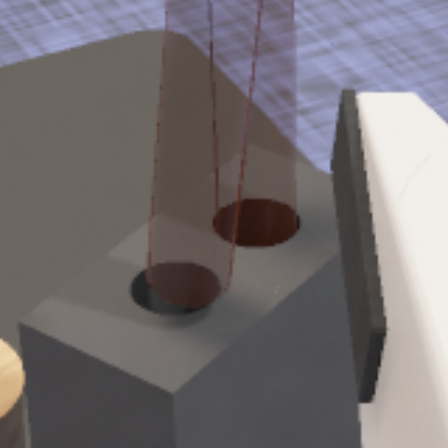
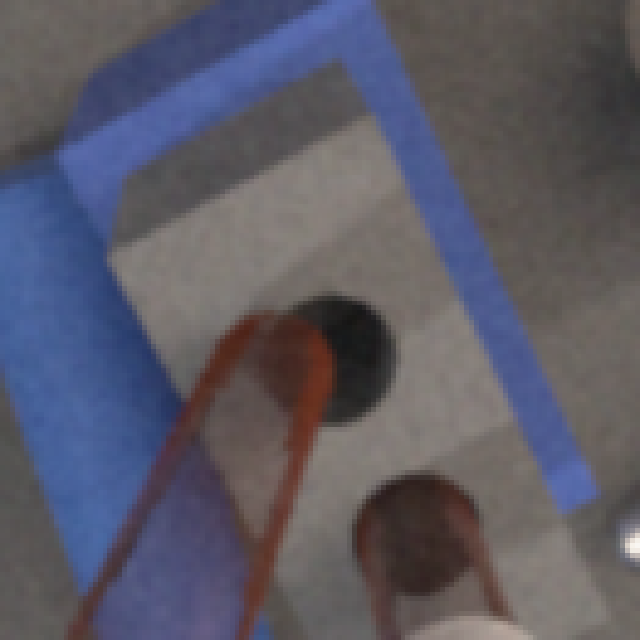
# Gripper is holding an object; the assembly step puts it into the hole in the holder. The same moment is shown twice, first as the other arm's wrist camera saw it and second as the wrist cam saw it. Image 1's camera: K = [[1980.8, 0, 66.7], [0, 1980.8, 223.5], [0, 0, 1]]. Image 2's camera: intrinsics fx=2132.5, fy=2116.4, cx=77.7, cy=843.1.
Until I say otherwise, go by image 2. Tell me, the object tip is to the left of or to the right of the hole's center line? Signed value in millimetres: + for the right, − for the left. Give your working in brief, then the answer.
Tip at (272,370), hole at (329,361)
Gap along the axis ≈ 5.4 mm
Pushed straight in, it lands at (270,358)
Its miss has a component of 59.3 px to the left
Scale that way ≈ 10.02 px/mm
Offset = 59.3 / 10.02 = 5.9 mm
Answer: -5.9
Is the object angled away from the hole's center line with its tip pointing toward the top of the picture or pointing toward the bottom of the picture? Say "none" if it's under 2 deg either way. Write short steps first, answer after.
Tip at (272,370)
50 mm back along its center line: (197,550)
If it were straight, that would be at (292,521)
The difference has a component of 32.9 px toward the bottom of the picture
At about 12.38 px/mm, that's 32.9 / 12.38 = 2.7 mm
Its back end leans asin(2.7 / 50) = 3° that way, so its tip points toward the top of the picture
Answer: Up
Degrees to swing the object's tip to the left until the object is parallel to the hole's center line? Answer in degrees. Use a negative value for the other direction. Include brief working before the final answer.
Tip at (272,370)
50 mm back along its center line: (197,550)
If it were straight, that would be at (292,521)
The difference has a component of 94.2 px to the left
At about 12.97 px/mm, that's 94.2 / 12.97 = 7.3 mm
Its back end leans asin(7.3 / 50) = 8° that way, so its tip points to the right
Answer: 8
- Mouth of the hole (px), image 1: (175,287)
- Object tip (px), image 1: (188,280)
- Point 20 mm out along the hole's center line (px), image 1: (169,175)
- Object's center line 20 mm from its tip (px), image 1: (198,173)
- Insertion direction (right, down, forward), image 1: [0.07, 0.82, 0.57]
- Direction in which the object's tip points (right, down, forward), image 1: [-0.03, 0.75, 0.66]
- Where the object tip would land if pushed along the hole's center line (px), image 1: (189,309)
